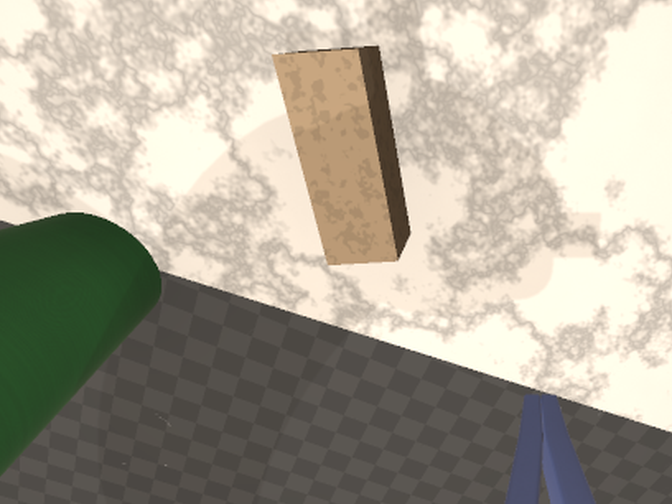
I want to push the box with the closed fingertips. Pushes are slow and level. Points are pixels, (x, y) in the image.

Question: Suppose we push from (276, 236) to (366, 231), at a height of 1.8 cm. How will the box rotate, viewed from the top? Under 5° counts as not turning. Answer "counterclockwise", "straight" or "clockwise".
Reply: counterclockwise
